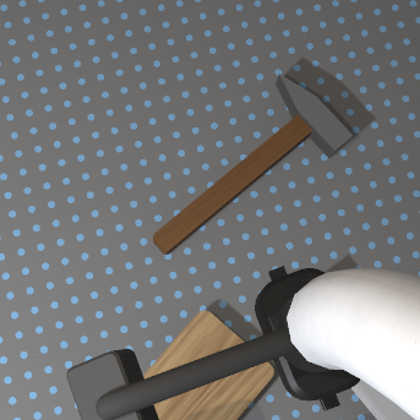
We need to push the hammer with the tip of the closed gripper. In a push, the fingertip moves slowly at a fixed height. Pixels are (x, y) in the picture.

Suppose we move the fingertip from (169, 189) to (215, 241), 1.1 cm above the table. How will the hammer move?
It slides, and turns counterclockwise by about 20° (seen from above).
